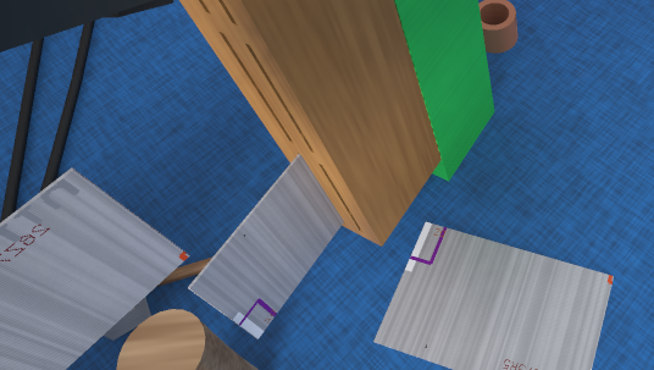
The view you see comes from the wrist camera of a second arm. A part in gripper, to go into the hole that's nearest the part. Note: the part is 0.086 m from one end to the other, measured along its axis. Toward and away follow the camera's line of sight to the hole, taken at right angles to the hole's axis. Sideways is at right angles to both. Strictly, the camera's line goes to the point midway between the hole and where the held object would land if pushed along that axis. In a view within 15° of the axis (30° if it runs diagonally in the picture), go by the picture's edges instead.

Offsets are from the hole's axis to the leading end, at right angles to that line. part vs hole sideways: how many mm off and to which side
1 mm, left
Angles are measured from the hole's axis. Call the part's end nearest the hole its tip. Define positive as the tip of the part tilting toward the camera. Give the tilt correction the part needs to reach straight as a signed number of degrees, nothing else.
-8
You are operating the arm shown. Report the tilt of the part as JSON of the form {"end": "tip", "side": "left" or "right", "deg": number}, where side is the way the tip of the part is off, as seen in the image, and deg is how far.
{"end": "tip", "side": "right", "deg": 7}
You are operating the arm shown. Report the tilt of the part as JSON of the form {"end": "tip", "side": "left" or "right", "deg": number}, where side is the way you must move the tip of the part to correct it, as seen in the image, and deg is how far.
{"end": "tip", "side": "left", "deg": 7}
